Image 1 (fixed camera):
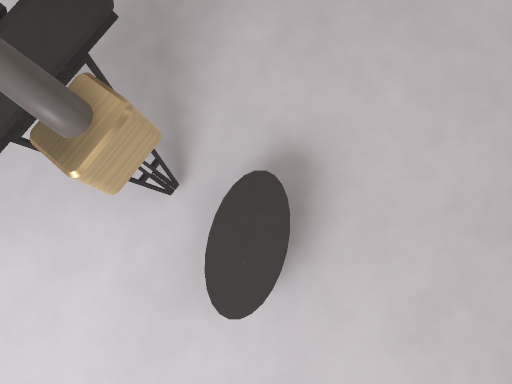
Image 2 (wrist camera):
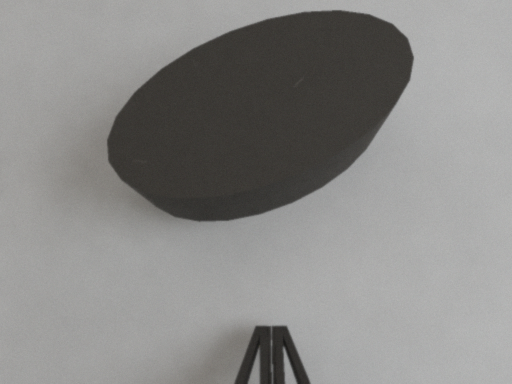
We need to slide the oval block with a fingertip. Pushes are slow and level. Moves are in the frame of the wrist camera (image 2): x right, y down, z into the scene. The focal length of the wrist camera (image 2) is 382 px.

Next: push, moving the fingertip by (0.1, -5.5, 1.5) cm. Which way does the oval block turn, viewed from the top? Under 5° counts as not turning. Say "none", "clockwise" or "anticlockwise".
none
